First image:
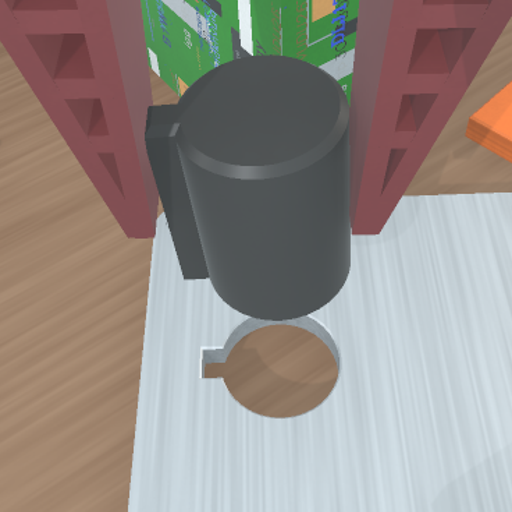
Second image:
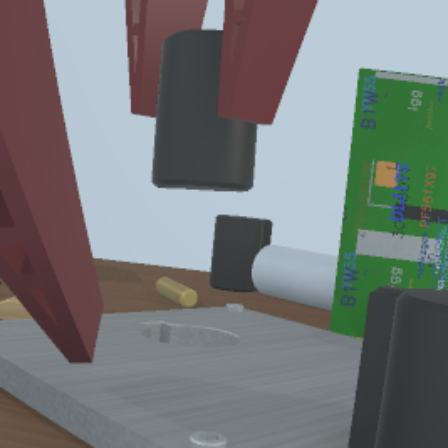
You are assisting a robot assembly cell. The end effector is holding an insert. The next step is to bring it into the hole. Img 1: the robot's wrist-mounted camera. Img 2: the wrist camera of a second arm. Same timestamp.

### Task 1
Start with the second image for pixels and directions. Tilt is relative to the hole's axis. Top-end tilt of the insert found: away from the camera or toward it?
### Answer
The top end is tilted 2° away from the camera.
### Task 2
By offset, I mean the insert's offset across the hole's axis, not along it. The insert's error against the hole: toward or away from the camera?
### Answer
Toward
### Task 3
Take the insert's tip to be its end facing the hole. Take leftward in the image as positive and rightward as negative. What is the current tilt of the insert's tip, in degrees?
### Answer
-2°
